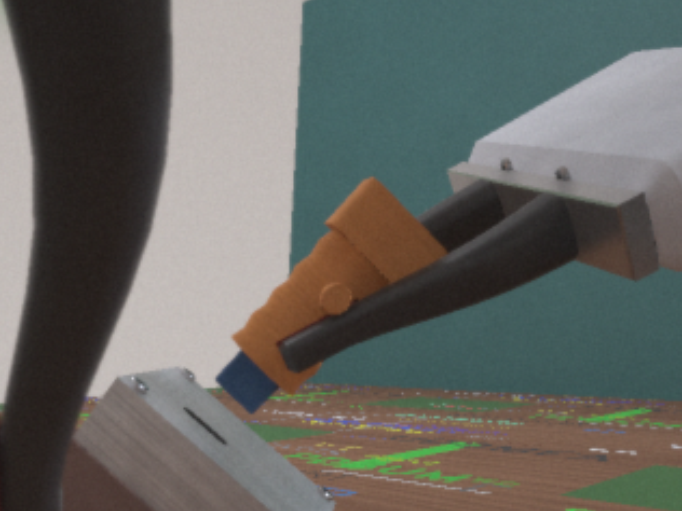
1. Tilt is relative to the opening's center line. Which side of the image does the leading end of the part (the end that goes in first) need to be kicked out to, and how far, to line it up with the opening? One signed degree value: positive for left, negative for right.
-4°
